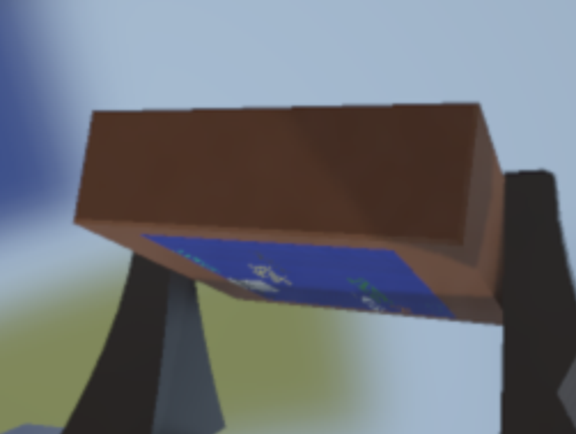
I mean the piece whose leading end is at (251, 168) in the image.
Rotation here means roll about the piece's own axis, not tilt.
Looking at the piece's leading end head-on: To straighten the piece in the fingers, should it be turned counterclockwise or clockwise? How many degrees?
Counterclockwise, 5°
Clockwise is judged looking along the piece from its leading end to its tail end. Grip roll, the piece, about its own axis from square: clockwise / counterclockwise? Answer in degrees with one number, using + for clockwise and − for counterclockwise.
5
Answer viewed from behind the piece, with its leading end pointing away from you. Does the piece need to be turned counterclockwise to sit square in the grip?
No
